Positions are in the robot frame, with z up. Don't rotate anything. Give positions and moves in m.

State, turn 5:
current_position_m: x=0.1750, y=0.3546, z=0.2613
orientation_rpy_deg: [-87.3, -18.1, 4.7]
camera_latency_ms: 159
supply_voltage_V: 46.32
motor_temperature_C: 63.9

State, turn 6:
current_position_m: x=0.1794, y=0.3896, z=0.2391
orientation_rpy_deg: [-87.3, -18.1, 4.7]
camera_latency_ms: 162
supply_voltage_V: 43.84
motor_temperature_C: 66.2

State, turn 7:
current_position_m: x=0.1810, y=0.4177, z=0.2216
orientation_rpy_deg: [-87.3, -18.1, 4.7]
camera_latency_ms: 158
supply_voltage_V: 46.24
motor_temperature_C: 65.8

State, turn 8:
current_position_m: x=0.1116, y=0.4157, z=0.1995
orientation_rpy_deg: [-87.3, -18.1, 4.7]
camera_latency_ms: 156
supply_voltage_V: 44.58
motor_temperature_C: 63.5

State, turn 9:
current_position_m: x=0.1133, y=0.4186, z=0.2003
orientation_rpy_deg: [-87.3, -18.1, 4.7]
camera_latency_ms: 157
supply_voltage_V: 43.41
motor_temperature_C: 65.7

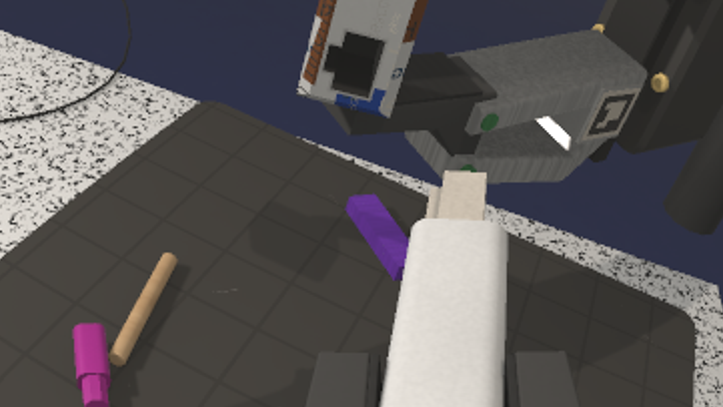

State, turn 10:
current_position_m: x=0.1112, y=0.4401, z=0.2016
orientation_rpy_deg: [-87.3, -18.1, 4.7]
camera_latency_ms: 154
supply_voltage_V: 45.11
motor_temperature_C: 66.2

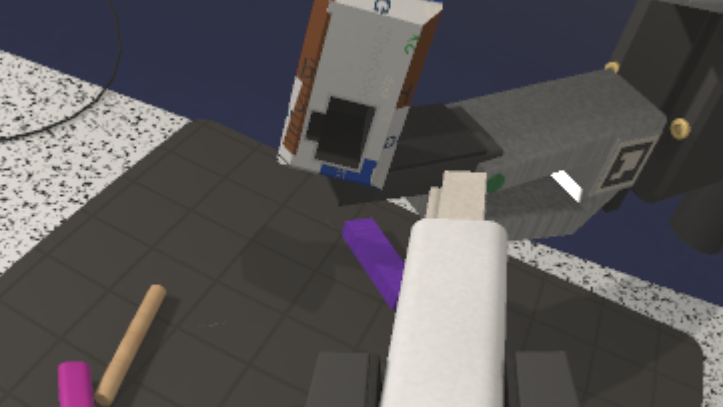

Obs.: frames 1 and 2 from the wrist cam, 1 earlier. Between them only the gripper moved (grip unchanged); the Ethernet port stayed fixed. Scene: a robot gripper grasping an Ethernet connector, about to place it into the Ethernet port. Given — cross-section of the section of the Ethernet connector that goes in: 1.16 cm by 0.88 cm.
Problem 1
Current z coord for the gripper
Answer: 0.2016

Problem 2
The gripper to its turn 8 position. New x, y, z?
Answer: x=0.1116, y=0.4157, z=0.1995
